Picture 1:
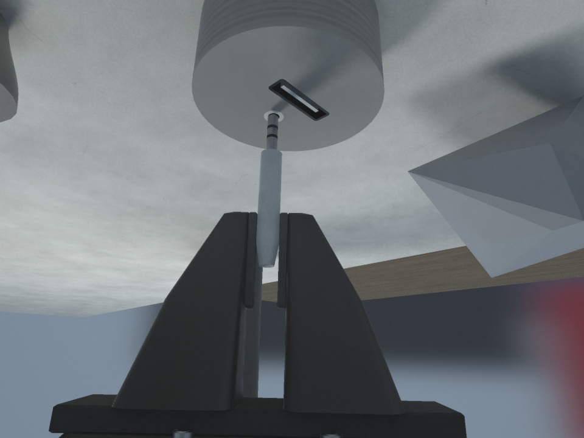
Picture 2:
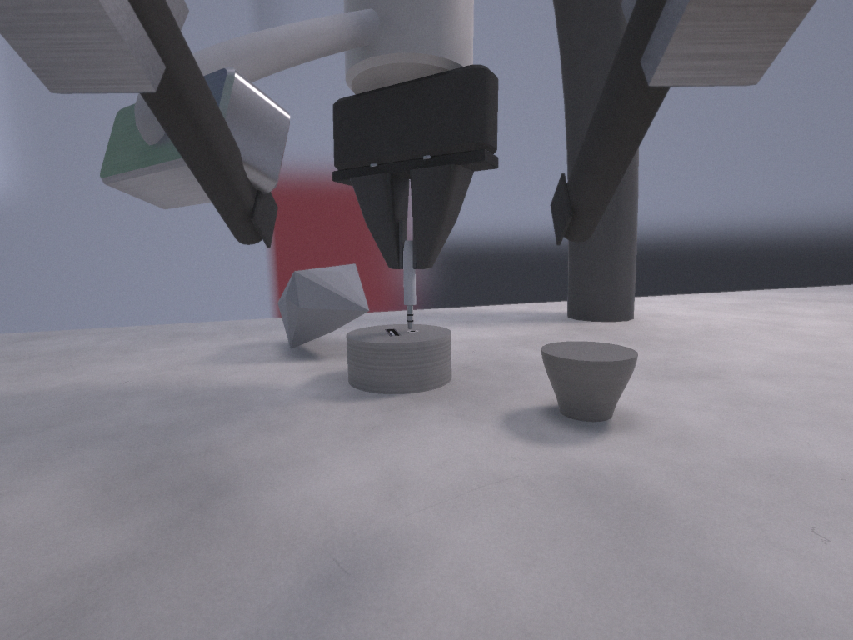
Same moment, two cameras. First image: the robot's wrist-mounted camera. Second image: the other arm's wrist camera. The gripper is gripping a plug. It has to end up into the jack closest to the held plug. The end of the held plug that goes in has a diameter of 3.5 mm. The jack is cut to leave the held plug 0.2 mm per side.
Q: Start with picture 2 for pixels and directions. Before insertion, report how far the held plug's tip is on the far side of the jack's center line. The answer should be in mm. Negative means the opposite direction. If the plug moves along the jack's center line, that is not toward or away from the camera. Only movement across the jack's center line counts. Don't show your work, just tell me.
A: -2.1
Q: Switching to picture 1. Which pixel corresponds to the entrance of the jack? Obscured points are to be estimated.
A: [273, 116]
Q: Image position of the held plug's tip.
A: [273, 116]
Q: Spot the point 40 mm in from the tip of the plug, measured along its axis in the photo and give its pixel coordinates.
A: [268, 232]
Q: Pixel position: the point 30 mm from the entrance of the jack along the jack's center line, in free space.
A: [270, 198]
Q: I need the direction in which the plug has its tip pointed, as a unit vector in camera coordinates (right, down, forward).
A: [0.02, -0.94, 0.34]
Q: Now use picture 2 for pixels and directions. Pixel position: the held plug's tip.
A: [410, 328]
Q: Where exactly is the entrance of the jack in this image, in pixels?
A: [412, 331]
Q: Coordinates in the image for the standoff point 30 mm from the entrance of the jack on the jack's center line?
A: [411, 279]
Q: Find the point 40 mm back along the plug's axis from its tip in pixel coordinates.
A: [409, 258]
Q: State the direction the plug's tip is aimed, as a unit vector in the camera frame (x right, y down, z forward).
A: [0.02, 0.99, 0.15]
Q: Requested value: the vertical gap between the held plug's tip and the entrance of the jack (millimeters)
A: 1.7 mm
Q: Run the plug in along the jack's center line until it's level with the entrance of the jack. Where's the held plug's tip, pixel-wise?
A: [410, 331]
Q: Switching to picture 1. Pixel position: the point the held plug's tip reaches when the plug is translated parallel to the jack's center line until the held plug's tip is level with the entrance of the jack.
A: [273, 112]
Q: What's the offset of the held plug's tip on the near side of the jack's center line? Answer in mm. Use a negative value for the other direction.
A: 2.4
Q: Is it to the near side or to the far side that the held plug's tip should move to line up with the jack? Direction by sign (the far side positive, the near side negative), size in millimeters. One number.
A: 2.4
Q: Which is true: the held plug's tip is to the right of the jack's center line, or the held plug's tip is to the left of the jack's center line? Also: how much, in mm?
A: Left, 0.2 mm
